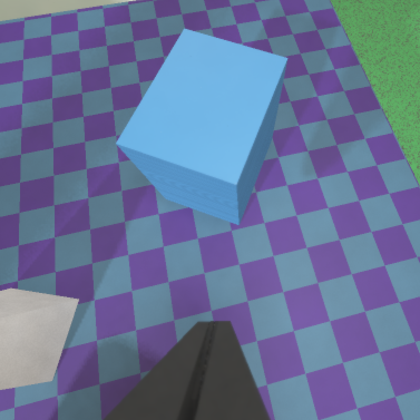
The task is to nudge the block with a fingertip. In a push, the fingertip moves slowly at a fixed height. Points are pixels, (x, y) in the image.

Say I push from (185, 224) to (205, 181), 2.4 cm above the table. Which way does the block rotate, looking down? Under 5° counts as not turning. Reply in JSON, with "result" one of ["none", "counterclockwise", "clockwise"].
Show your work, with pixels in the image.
In the image, it goes mostly up.
The center of mass is at (215, 141). Projected to the push's height, it's at (218, 152).
The push's line passes through the center of mass.
Pushing up, through the center of mass, slides it with almost no turn.
Answer: {"result": "none"}
